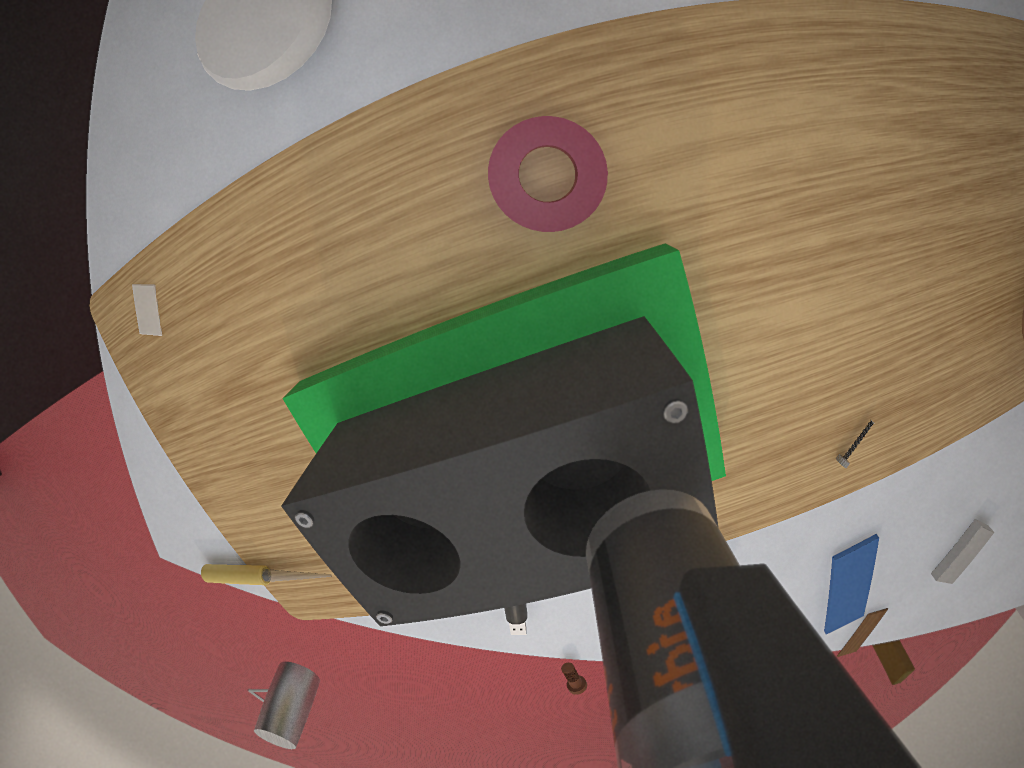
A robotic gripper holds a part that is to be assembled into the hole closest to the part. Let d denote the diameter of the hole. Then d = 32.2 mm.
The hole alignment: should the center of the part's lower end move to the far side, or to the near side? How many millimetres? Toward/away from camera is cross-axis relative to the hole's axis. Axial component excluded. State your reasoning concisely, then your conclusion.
Leading end at (649, 540), hole at (589, 512)
Gap along the axis ≈ 10.1 mm
Pushed straight in, it lands at (641, 512)
Its miss has a component of 12.3 px to the far side
Scale that way ≈ 2.94 px/mm
Offset = 12.3 / 2.94 = 4.2 mm
Final answer: 4.2 mm to the near side

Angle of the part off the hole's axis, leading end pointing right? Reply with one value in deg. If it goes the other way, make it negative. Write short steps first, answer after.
Leading end at (649, 540)
50 mm back along its center line: (711, 723)
If it were straight, that would be at (697, 739)
The difference has a component of 13.7 px right
At about 6.25 px/mm, that's 13.7 / 6.25 = 2.2 mm
Its tail end leans asin(2.2 / 50) = 3° that way, so its leading end points left
Final answer: -3

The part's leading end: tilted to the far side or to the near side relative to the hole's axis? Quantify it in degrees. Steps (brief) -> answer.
If it were straight, the part would be seen about 47° from end-on
It's seen about 40° from end-on
Its tail end leans 47 - 40 = 7° to the near side, so its leading end points to the far side
Final answer: 7° to the far side

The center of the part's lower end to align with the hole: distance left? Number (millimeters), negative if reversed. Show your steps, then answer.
Leading end at (649, 540), hole at (589, 512)
Gap along the axis ≈ 10.1 mm
Pushed straight in, it lands at (641, 512)
Its miss has a component of 51.4 px right
Scale that way ≈ 4.02 px/mm
Offset = 51.4 / 4.02 = 12.8 mm
Final answer: 12.8

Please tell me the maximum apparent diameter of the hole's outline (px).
129

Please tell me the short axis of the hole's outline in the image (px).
96

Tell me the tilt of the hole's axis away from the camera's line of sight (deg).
42

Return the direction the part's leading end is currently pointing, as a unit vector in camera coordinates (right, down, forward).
[0.04, -0.31, 0.95]

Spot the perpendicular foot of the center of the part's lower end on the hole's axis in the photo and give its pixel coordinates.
(593, 540)

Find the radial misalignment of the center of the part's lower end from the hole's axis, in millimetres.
13.5

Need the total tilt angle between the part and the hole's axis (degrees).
7
